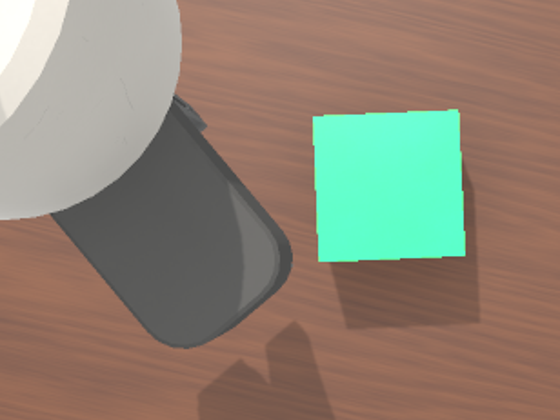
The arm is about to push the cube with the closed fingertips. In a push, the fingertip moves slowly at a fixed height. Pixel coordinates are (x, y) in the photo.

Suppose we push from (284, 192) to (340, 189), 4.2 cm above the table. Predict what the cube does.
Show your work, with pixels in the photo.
In the photo, it goes mostly right.
The center of mass is at (389, 189).
The push's line passes through the center of mass.
Pushing right, through the center of mass, slides it with almost no turn.
Answer: It slides along with almost no turn.
